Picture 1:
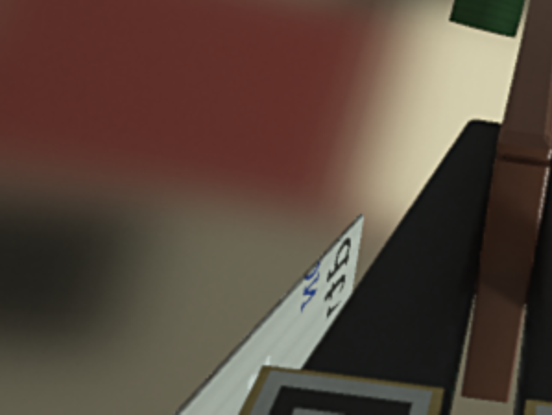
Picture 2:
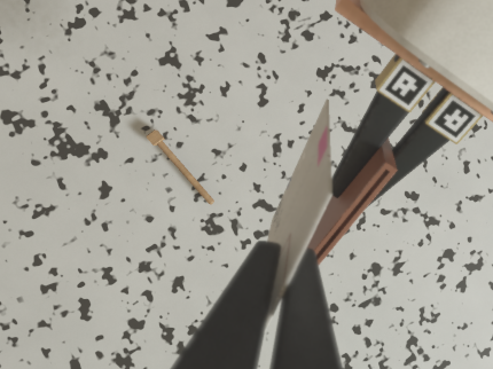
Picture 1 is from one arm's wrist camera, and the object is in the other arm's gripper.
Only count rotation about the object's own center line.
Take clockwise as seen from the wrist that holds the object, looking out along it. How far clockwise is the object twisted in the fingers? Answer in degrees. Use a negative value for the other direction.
13

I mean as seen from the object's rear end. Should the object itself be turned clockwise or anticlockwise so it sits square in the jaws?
Anticlockwise
